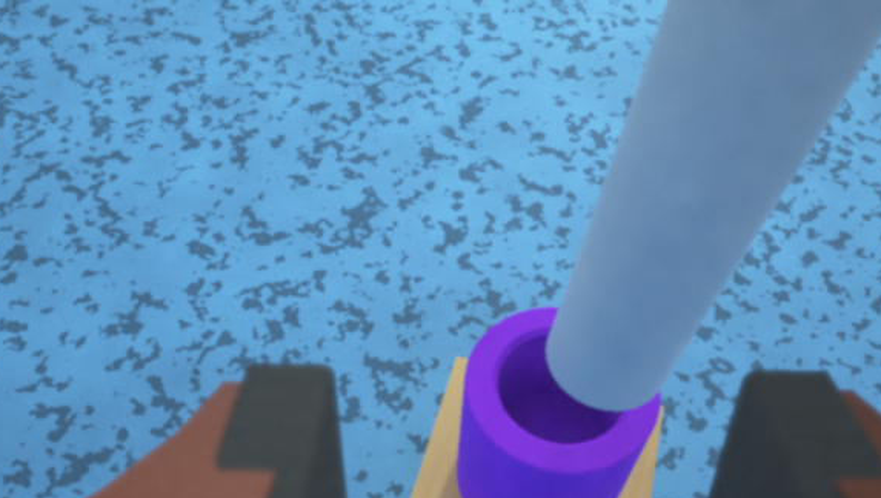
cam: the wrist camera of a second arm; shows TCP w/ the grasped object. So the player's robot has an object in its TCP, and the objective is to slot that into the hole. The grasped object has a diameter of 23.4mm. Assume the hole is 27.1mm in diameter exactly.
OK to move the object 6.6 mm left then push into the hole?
No. Tilt the object's rear end 4° left, pivoting on its tip. Then make that move, and slide it straight in.

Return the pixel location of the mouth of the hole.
(562, 383)

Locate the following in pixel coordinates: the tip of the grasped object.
(606, 357)

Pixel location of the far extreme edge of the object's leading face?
(620, 311)

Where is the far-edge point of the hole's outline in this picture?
(579, 334)

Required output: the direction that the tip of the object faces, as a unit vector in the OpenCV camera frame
[-0.10, 0.52, 0.85]

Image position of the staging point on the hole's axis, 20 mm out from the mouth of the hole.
(578, 327)

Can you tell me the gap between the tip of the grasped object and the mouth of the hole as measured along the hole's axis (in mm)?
14.1

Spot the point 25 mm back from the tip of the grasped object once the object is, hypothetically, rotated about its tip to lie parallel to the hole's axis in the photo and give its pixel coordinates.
(636, 272)

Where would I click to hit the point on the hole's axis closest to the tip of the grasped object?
(573, 345)
